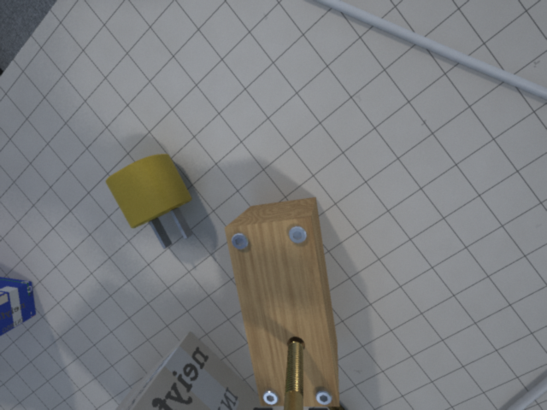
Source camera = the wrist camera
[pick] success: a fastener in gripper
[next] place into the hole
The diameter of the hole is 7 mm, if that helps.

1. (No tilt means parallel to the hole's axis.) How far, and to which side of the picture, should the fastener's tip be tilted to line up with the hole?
5° to the right
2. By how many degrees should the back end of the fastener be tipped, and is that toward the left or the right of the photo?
5°, toward the left.
